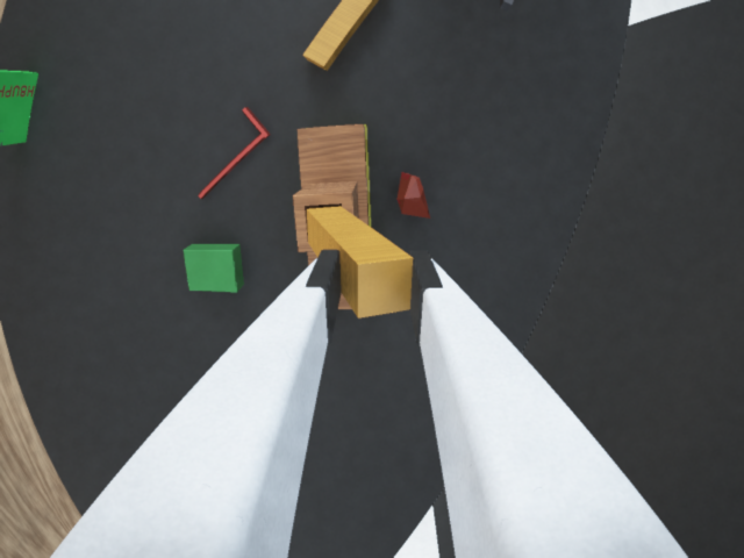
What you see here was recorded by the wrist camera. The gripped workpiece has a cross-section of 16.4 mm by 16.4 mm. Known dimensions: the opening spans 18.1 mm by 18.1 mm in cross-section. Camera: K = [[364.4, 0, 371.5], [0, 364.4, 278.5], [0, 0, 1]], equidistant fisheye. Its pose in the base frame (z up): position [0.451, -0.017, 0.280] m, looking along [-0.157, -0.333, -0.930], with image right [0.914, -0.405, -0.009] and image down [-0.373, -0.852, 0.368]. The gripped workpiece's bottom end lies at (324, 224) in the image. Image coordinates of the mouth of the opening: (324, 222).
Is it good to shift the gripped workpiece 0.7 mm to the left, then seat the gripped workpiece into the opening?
No. Swing the gripped workpiece's tail end 21° to the left, pivoting on its tip. Twist it 3° anticlockwise, as seen from its tail end. Then make that move, and guide it straight in.
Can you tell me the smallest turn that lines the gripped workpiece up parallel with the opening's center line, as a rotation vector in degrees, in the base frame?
[-10, -18, 0]
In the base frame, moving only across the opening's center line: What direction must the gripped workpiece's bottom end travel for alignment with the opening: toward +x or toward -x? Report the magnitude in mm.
0.6 mm -x
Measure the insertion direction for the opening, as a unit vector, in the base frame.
[0.00, 0.00, -1.00]
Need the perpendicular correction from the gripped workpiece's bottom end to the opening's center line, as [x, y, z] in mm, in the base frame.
[-0.6, 0.2, 0.0]
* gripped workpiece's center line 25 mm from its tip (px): (338, 238)
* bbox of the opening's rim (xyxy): [304, 203, 344, 241]
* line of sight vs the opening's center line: 15°
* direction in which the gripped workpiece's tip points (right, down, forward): [-0.34, -0.37, 0.86]
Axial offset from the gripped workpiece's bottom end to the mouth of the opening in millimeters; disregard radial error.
Hard to tell from nearly end-on: about 0 to 15 mm. A side view would settle it.
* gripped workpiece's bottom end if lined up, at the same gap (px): (323, 224)
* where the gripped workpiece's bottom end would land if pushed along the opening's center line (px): (325, 222)
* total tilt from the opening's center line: 21°
